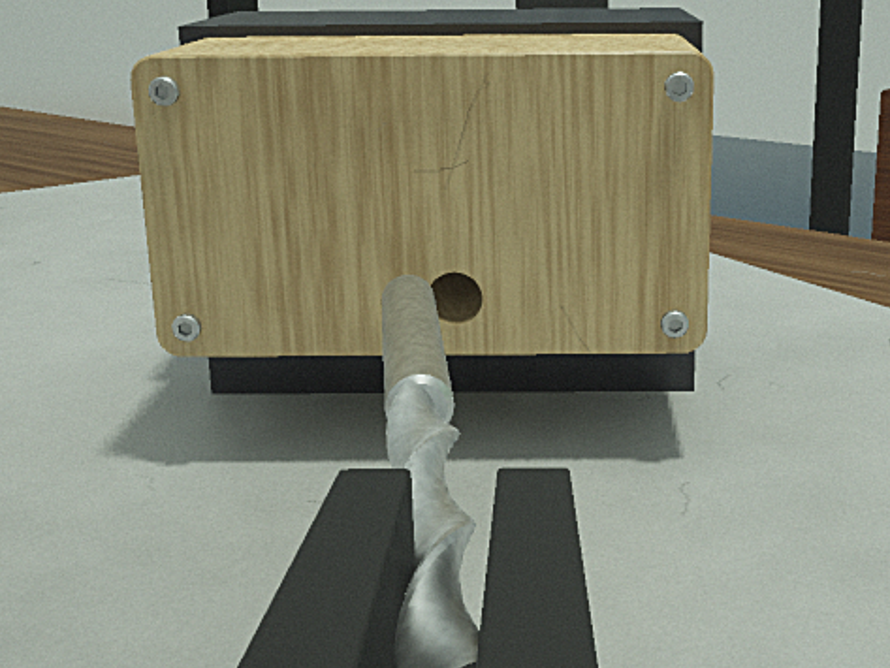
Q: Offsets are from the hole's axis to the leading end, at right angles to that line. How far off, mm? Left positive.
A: 7.1 mm

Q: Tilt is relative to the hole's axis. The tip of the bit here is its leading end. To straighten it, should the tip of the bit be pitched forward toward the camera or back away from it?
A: The tip should be pitched forward toward the camera.

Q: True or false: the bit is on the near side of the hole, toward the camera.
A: True

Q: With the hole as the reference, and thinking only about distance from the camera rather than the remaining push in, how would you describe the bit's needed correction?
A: Further from the camera

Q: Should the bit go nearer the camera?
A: No

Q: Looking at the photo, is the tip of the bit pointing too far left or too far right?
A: It's pointing too far left.

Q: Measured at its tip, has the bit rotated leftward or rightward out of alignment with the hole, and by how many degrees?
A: Leftward, 9°
